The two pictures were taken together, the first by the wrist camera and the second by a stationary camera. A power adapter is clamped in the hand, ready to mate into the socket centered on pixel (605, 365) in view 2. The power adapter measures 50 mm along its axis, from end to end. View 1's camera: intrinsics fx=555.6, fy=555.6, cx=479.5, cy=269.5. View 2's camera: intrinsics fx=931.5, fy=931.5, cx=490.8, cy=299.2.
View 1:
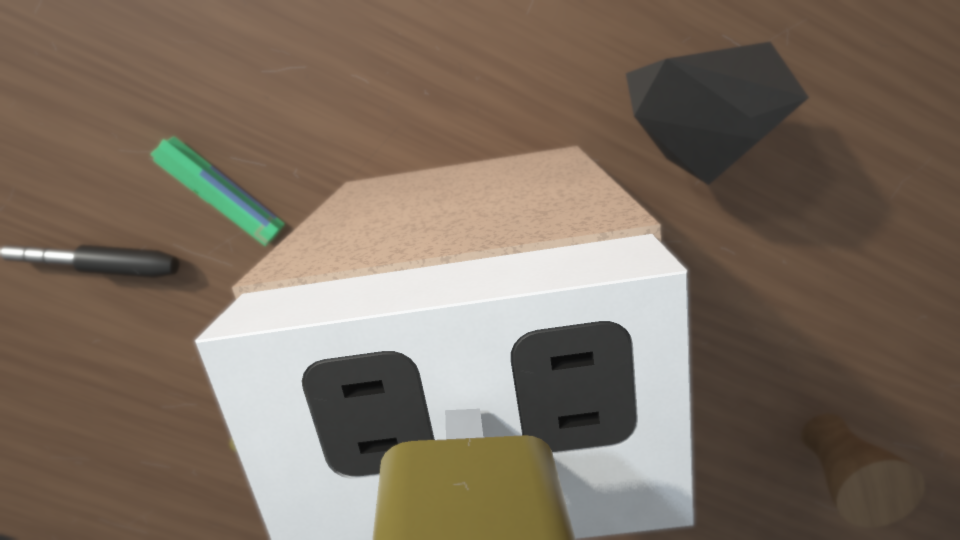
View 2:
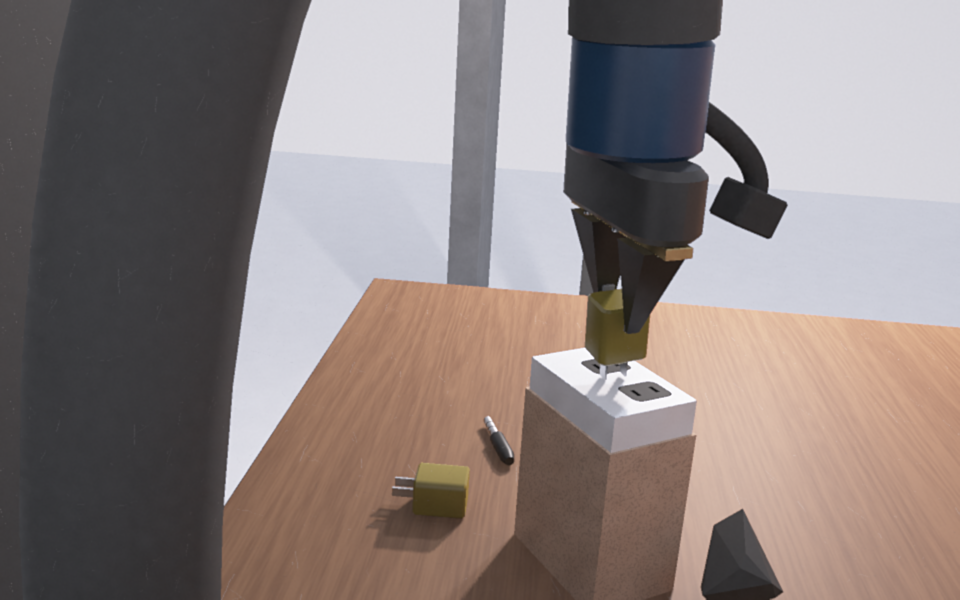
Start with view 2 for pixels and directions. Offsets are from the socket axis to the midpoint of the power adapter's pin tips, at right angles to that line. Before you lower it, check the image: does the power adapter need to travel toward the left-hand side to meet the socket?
Yes
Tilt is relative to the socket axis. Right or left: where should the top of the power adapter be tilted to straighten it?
right
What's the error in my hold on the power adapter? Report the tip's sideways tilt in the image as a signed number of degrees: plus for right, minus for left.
2°
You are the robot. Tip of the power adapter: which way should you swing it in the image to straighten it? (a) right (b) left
b
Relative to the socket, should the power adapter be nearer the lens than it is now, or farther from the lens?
Farther
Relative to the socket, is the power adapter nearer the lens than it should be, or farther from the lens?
Nearer
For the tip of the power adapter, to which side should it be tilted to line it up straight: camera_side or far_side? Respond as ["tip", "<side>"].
["tip", "camera_side"]
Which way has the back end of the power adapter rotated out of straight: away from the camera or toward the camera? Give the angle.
Toward the camera, 6°
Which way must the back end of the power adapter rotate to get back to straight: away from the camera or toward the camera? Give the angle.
Away from the camera, 6°
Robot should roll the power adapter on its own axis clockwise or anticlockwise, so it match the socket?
anticlockwise
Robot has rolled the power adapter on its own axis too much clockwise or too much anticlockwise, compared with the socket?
clockwise
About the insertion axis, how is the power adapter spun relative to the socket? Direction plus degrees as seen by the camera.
CW 9°
